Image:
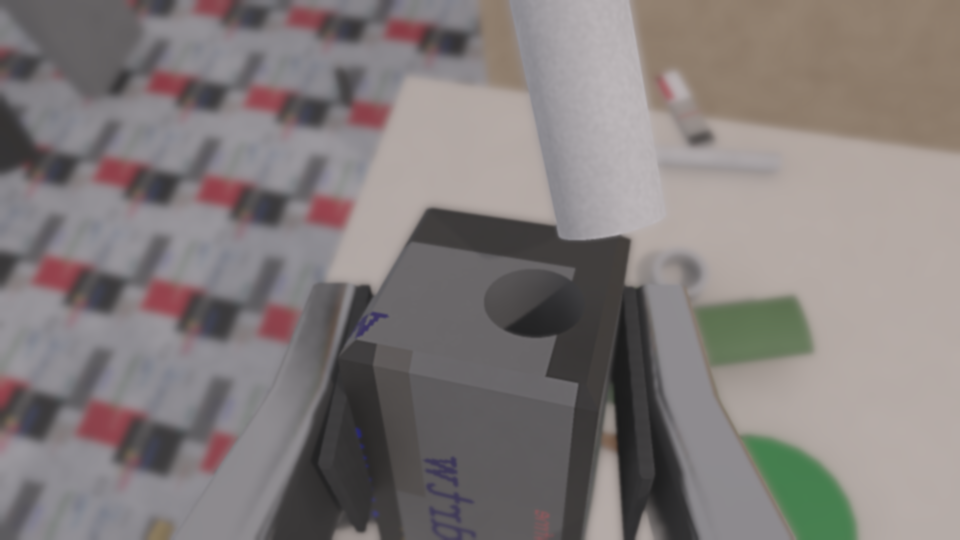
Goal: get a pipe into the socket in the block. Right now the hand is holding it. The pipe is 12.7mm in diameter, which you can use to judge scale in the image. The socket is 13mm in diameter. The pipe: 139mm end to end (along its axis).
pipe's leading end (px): (611, 224)
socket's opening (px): (534, 301)
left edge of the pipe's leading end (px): (558, 234)
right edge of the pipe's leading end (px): (666, 213)
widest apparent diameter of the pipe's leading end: 110 px
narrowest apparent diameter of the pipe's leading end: 22 px
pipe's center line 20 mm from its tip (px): (578, 50)
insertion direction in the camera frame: [0.02, 0.76, 0.65]
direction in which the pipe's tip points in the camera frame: [0.23, 0.95, 0.22]
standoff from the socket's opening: 12.0 mm
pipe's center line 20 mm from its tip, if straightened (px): (631, 61)
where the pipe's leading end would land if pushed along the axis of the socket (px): (602, 299)
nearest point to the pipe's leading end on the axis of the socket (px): (536, 226)
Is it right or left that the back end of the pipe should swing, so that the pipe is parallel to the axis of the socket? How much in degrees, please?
right, 16°
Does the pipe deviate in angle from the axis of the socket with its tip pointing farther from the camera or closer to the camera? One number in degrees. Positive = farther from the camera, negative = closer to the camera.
-25
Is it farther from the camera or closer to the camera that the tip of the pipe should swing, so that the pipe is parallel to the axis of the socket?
farther
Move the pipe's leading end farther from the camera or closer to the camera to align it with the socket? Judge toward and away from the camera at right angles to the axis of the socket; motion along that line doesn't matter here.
closer
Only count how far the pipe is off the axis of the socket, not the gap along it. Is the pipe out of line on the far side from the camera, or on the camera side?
On the far side from the camera, 1.5 mm.
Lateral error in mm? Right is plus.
8.7 mm
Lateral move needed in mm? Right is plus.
-8.7 mm
